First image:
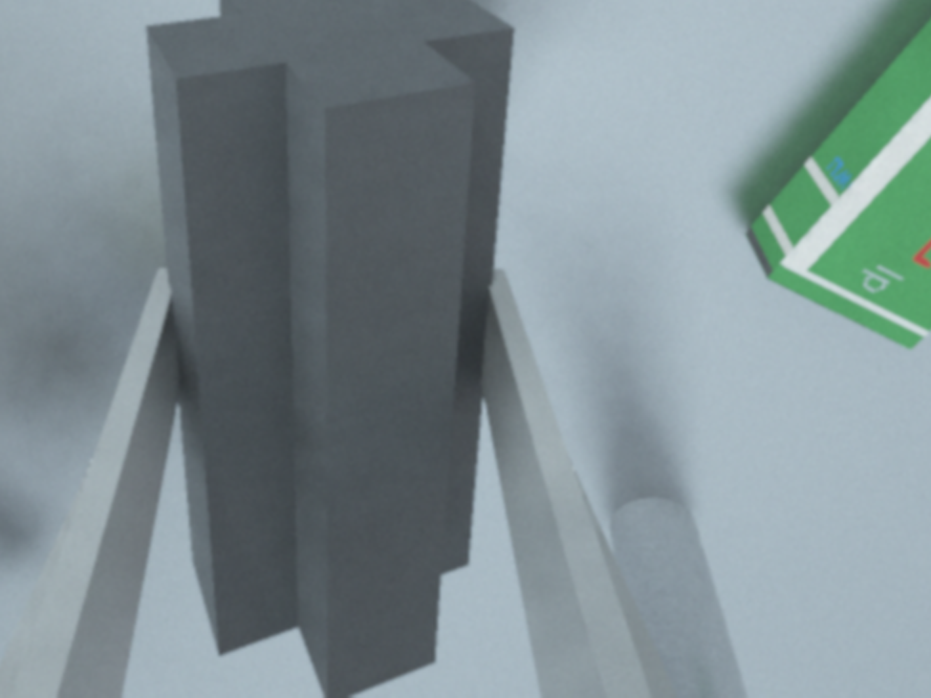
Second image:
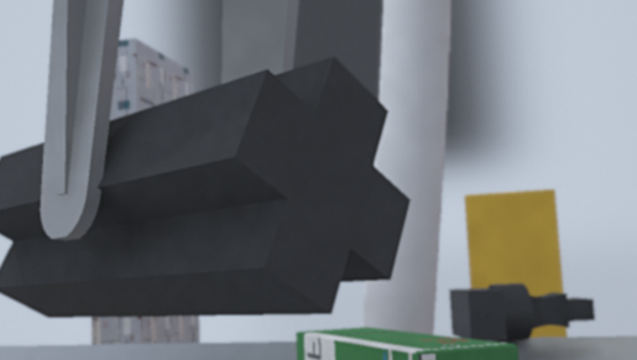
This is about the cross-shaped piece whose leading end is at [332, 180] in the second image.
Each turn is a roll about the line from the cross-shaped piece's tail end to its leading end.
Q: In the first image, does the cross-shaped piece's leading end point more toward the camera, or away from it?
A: Away
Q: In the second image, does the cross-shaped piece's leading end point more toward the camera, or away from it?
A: Toward
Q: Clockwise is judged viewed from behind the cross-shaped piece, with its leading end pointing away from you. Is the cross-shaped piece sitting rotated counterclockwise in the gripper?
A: Yes
